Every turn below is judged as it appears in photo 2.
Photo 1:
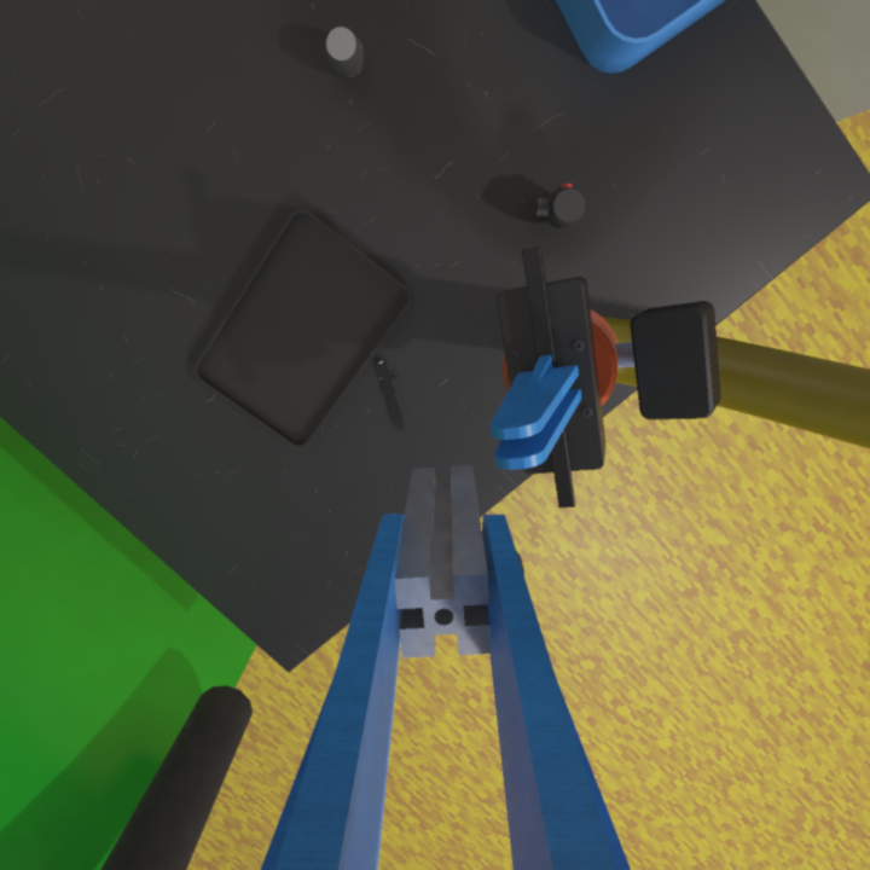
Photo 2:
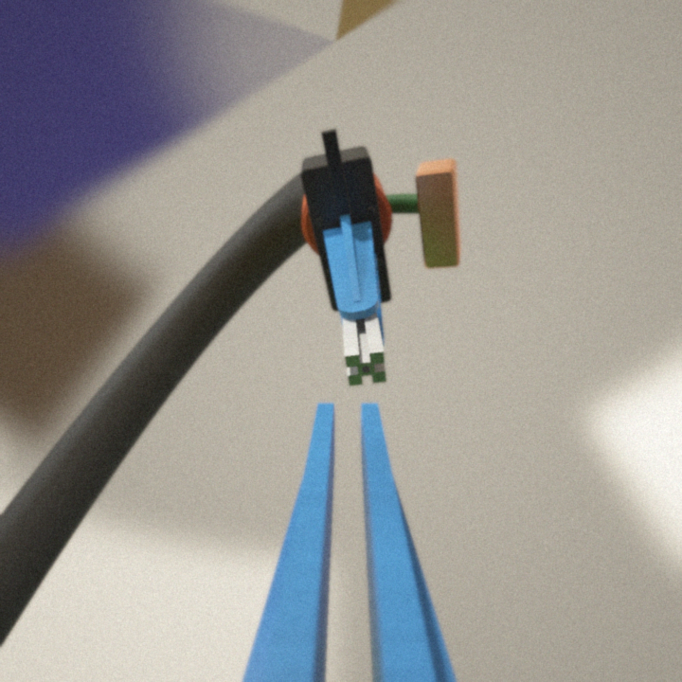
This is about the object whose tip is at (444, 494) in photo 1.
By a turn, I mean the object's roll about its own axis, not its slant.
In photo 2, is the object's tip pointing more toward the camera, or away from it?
toward
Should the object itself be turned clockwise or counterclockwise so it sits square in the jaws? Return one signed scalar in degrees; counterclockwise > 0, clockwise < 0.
4
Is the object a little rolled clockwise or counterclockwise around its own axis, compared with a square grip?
clockwise
